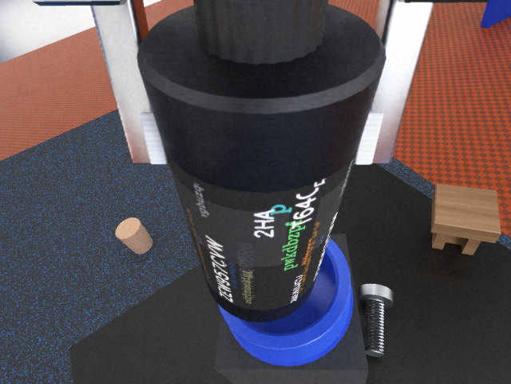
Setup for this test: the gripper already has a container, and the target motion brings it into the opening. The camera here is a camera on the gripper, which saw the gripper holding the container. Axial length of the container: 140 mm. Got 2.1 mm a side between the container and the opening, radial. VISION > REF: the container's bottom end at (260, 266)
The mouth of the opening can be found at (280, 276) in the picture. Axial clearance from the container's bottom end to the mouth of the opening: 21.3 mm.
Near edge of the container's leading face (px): (277, 316)
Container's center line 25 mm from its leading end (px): (260, 243)
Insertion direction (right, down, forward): [0.21, 0.66, 0.72]
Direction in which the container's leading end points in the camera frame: [0.01, 0.65, 0.76]
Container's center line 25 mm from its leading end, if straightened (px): (250, 243)
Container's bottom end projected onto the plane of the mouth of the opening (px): (267, 282)
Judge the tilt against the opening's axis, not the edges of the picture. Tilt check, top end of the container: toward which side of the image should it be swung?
Left
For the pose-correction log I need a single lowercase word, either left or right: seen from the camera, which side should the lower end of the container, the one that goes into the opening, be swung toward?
right
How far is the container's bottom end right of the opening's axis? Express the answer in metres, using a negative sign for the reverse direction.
-0.0091
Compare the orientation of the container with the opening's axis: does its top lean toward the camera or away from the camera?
Toward
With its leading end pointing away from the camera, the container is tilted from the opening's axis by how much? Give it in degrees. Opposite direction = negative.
5
